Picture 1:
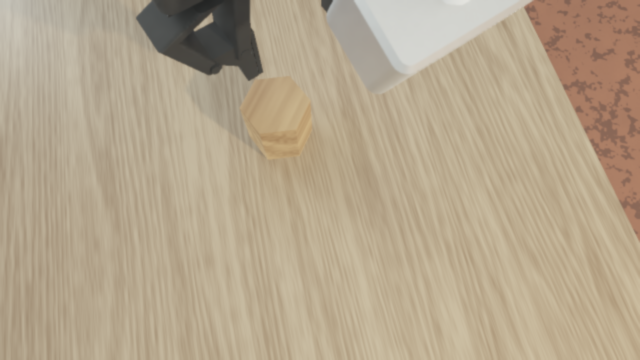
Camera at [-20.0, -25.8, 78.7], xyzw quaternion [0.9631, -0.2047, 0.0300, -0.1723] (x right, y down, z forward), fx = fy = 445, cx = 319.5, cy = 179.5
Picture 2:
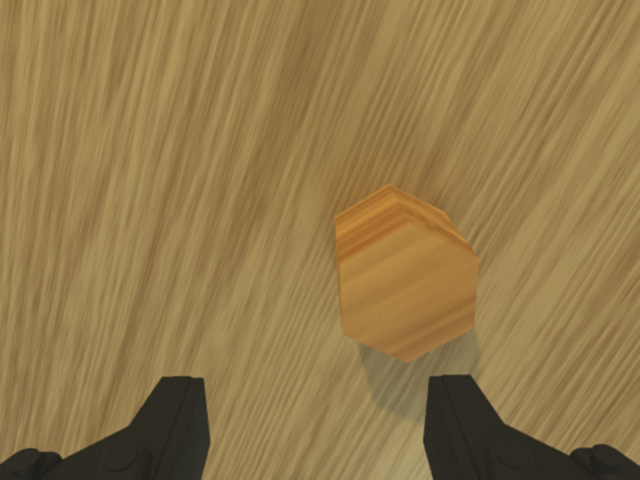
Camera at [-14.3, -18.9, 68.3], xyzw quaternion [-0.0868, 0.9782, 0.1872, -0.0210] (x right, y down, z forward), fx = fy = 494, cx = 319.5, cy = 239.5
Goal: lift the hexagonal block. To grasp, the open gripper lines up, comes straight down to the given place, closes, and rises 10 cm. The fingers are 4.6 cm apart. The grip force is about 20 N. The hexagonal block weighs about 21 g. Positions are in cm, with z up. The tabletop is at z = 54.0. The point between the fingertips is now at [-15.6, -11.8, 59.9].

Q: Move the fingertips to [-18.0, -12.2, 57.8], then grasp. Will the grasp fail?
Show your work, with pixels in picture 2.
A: Open fingertips: [323, 351] and [504, 350]
Their height above the table: 3.8 cm
Way in: clear.
Between the pads: nothing. They close 0.2 cm short of it.
Answer: Yes

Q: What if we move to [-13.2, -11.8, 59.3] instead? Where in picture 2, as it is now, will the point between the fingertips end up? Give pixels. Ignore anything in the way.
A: [207, 374]

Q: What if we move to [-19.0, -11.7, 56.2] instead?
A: [433, 342]

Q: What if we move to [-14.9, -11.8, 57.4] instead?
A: [290, 338]

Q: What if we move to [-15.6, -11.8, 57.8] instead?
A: [316, 352]

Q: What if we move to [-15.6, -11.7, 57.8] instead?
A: [316, 353]

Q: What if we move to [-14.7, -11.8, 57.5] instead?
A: [281, 338]

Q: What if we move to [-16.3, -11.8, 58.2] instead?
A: [342, 363]
